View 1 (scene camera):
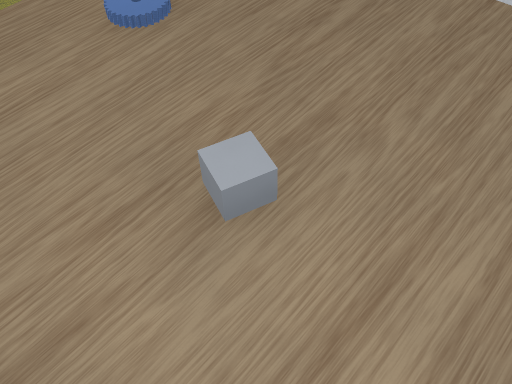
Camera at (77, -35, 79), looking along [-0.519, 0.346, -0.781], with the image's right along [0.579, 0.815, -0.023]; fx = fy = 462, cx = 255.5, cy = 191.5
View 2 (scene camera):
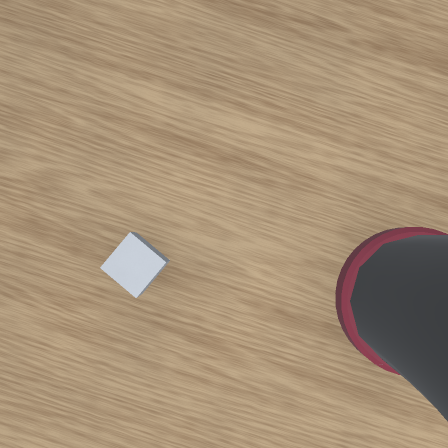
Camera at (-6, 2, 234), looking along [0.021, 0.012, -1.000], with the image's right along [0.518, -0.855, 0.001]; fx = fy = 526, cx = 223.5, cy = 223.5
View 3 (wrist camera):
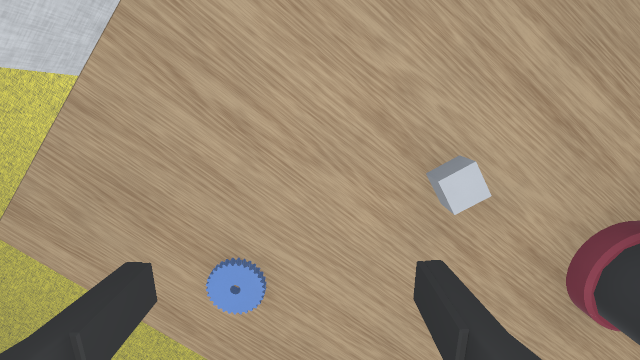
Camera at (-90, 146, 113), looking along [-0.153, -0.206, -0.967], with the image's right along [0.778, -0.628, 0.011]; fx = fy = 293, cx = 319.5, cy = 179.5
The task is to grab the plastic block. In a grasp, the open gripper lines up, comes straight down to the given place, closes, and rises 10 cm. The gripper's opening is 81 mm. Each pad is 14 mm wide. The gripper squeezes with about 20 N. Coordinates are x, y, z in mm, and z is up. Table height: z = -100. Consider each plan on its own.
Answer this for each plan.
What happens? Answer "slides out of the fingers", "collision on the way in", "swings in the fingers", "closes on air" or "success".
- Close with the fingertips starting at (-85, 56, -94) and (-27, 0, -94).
slides out of the fingers
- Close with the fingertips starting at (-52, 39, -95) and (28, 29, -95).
collision on the way in
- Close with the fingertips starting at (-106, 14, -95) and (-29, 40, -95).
success
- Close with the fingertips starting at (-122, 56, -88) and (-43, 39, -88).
collision on the way in
